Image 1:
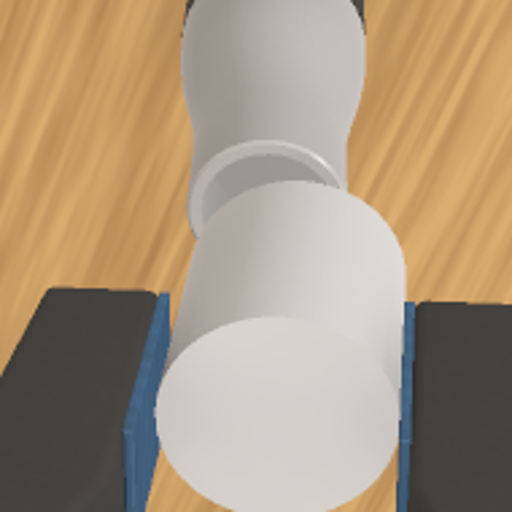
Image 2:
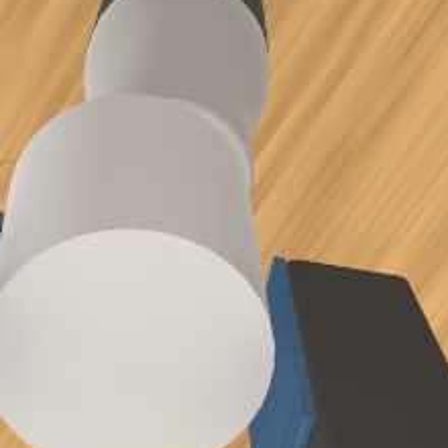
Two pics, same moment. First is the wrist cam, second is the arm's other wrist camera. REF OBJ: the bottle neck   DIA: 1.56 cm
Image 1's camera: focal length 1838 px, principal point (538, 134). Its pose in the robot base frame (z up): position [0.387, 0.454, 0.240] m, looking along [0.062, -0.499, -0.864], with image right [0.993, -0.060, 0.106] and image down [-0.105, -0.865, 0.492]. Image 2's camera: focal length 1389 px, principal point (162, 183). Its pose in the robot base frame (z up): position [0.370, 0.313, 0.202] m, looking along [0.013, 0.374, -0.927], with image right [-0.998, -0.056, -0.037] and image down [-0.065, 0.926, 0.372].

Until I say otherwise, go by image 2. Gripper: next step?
Swing the grasped lid's back end 4° left and 3° towards the camera, pivoting on its leading end. Shift the grasped lid 3 mm right and 1 mm away from the camera. Then push it straight on.

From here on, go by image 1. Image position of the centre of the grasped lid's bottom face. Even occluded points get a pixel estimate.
(299, 273)

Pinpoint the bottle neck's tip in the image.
(267, 210)

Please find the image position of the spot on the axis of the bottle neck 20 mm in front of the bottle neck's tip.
(262, 330)

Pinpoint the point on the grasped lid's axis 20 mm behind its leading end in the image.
(281, 395)

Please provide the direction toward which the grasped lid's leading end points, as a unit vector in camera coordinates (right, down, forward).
[-0.04, -0.44, 0.90]

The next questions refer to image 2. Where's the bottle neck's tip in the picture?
(167, 181)

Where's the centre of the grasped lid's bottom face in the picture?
(129, 203)

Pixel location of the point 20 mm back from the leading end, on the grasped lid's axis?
(128, 330)

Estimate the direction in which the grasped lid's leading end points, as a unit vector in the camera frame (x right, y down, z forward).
[-0.02, -0.43, 0.90]

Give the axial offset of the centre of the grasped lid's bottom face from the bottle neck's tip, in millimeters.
9 mm

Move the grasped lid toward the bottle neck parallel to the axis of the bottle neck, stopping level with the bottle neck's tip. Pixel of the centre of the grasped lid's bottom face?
(135, 163)

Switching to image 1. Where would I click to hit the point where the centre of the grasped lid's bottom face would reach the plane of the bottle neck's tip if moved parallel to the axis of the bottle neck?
(299, 221)

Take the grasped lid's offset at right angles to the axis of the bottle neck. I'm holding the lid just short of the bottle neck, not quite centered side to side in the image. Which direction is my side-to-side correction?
Leftward.
